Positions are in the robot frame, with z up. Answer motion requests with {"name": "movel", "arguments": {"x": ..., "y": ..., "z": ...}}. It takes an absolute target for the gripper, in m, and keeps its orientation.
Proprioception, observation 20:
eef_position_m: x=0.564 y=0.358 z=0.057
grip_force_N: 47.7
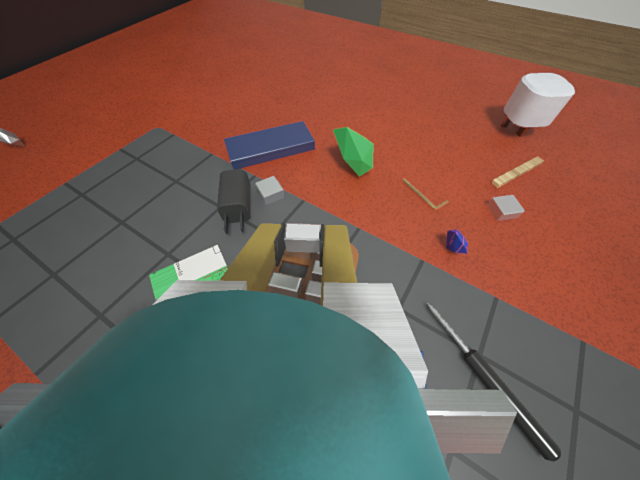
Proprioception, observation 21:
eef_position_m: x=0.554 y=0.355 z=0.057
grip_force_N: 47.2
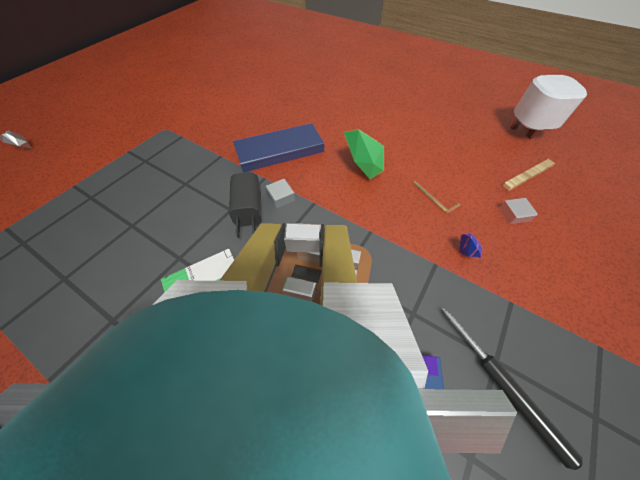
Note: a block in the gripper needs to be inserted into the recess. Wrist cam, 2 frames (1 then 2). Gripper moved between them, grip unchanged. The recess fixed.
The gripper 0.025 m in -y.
{"name": "movel", "arguments": {"x": 0.554, "y": 0.330, "z": 0.057}}

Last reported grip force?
47.2 N
